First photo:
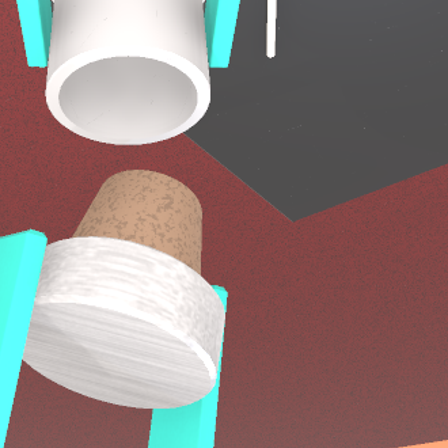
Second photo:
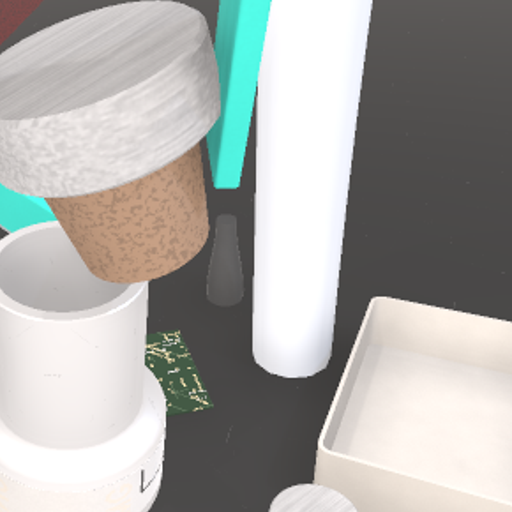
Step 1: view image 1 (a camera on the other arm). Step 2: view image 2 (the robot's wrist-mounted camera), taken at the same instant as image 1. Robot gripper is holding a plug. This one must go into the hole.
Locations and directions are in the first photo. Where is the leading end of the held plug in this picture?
(150, 206)
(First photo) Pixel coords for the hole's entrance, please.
(128, 101)
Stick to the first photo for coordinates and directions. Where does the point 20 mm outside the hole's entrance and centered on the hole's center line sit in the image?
(128, 174)
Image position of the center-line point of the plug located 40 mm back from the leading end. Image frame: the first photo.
(108, 352)
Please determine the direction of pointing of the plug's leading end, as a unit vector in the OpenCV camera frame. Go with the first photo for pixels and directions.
[0.23, -0.68, 0.69]
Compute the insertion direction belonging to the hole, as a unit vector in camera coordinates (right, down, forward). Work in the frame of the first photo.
[-0.01, -0.84, 0.55]
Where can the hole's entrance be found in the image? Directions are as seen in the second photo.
(65, 266)
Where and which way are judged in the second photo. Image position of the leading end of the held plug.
(146, 241)
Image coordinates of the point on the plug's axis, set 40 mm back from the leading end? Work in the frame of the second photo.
(84, 65)
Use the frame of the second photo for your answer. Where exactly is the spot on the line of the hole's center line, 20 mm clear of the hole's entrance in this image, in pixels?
(62, 193)
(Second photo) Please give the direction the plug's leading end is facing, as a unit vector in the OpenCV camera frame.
[0.31, 0.75, 0.58]
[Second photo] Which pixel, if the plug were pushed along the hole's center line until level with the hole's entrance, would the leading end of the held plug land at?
(143, 303)
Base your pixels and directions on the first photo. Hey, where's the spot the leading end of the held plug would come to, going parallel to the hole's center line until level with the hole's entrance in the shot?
(148, 149)
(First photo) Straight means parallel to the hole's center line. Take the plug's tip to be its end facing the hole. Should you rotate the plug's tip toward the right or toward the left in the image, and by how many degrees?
Toward the left, 14°
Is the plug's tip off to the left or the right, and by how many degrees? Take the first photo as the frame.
The right, 14°
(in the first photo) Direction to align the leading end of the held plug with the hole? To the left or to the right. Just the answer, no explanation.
Left
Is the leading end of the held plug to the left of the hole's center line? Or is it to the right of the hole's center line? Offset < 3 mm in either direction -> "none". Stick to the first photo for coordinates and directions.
Right
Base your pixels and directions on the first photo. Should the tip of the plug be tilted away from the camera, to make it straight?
No
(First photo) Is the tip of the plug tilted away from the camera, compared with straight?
Yes
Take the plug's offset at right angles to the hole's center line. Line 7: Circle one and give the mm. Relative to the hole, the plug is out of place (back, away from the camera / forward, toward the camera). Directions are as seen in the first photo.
Back, away from the camera, 21.8 mm
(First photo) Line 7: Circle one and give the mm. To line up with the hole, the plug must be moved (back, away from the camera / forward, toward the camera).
Forward, toward the camera, 21.8 mm
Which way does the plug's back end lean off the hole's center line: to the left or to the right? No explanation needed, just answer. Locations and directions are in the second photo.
Left
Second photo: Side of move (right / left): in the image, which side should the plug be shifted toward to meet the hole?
Left
